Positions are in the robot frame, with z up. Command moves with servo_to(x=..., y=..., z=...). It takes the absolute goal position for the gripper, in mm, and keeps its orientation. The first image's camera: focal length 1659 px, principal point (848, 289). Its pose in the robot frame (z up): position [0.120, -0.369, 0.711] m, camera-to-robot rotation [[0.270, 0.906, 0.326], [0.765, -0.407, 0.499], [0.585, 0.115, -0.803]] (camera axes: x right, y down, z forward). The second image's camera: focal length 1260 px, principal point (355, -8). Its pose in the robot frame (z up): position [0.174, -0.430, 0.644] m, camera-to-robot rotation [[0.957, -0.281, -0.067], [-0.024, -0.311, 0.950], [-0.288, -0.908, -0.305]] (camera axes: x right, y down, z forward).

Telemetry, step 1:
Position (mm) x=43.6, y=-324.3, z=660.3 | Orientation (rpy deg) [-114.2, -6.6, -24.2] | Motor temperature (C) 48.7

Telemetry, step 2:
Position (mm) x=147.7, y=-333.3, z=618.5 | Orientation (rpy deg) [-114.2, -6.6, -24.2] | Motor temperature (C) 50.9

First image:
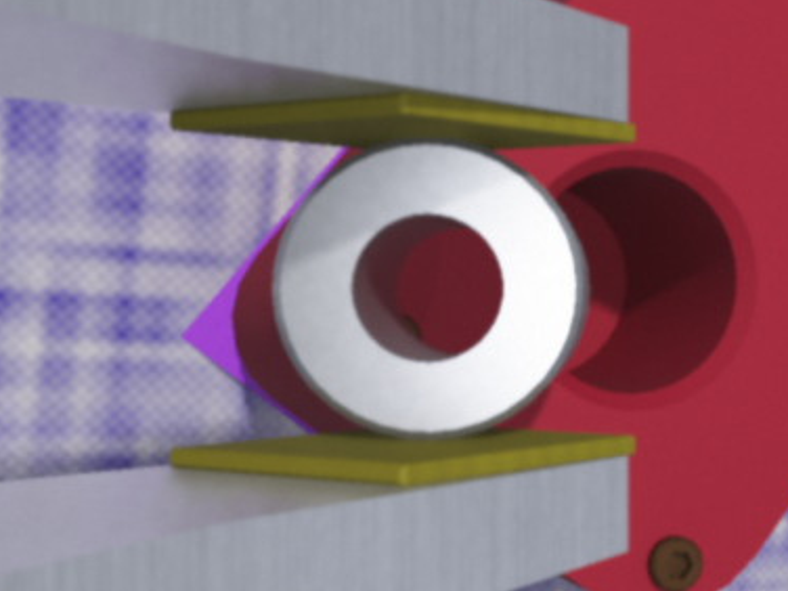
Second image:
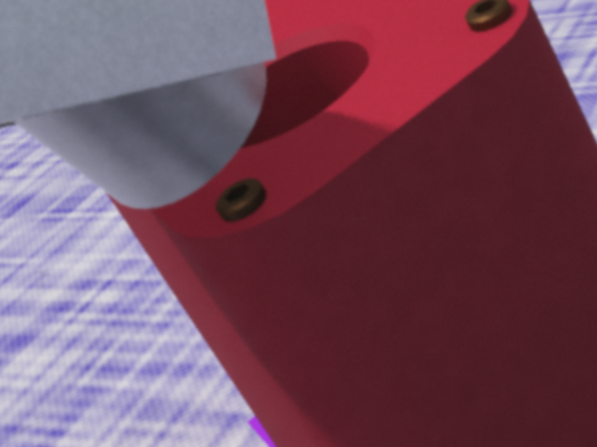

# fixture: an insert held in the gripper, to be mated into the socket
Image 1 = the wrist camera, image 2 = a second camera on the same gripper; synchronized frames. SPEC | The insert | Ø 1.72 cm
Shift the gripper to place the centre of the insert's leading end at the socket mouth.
servo_to(x=154.3, y=-318.1, z=613.1)
